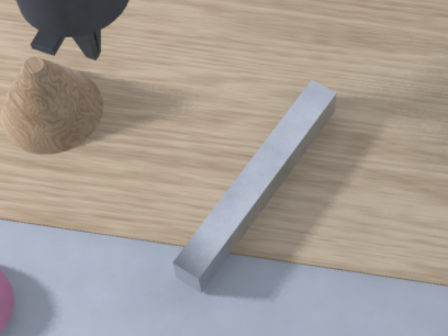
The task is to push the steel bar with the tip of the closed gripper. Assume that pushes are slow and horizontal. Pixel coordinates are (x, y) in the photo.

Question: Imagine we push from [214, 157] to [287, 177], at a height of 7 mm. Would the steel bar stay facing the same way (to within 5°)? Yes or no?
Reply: No
